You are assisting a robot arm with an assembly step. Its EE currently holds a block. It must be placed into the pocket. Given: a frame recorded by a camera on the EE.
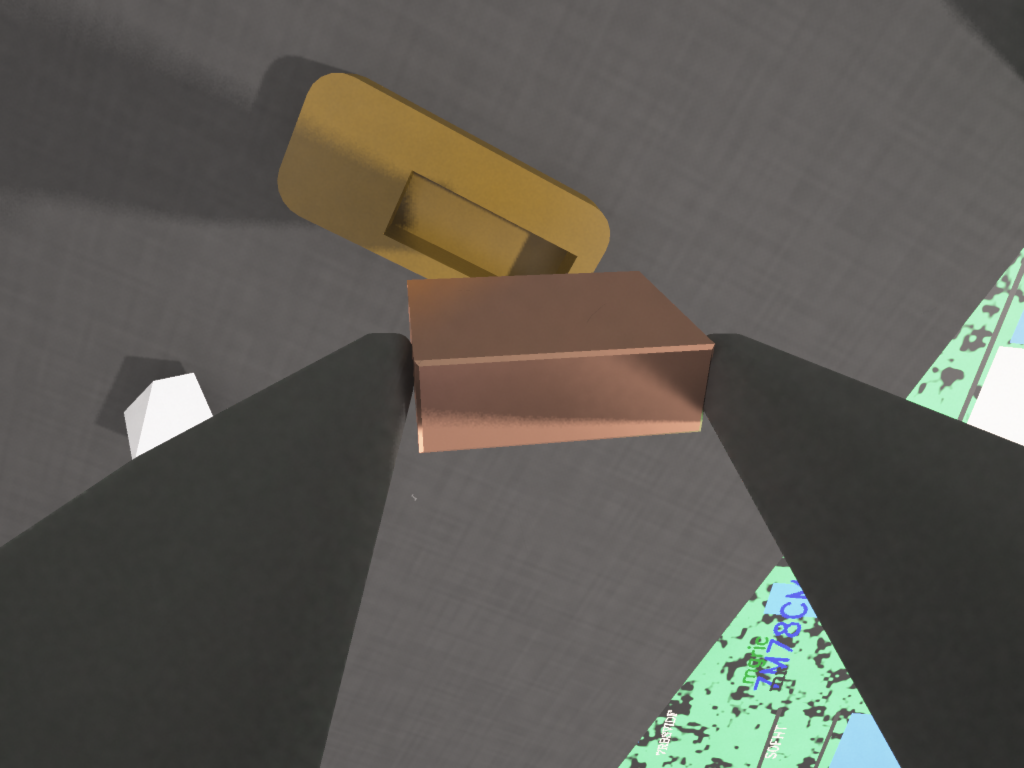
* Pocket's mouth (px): [481, 245]
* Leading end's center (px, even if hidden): [524, 312]
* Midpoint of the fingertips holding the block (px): [553, 363]
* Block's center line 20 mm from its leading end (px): [545, 354]
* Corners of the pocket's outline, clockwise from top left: [411, 170], [577, 256], [545, 314], [383, 234]
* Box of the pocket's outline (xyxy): [383, 170, 577, 314]
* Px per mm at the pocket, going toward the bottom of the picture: 3.9
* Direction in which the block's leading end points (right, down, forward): [-0.16, -0.45, 0.88]

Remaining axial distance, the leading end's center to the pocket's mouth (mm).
Hard to tell when looking along the axis: roughly 42 to 61 mm. A side view would settle it.
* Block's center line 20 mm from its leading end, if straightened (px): [528, 348]
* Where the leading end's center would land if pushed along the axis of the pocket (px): [517, 255]
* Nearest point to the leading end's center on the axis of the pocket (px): [475, 299]

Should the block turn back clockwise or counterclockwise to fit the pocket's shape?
clockwise

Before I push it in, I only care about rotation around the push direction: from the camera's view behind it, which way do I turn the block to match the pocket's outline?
Clockwise

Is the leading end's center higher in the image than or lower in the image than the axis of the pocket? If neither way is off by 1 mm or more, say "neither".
Lower

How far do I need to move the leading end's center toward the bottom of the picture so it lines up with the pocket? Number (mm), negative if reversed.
-2.6

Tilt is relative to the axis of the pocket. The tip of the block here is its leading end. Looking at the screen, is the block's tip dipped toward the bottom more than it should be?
No

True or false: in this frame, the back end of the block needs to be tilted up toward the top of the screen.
True

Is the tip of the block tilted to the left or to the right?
The tip is tilted to the left.

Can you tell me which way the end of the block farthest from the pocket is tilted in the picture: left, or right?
Right
